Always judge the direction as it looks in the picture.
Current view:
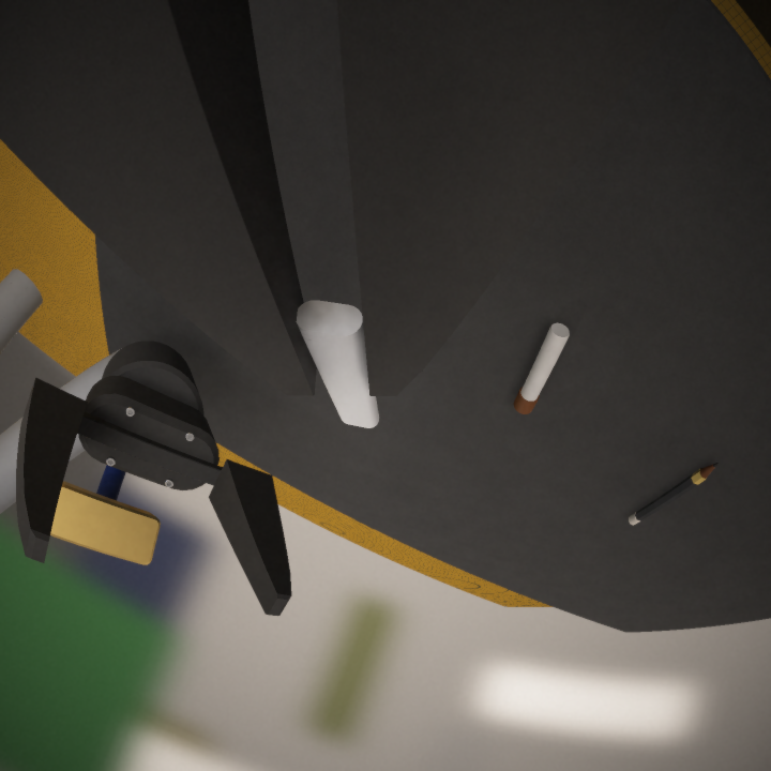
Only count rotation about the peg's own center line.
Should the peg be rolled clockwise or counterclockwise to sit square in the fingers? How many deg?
12° counterclockwise
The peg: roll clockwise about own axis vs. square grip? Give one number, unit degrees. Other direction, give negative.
12
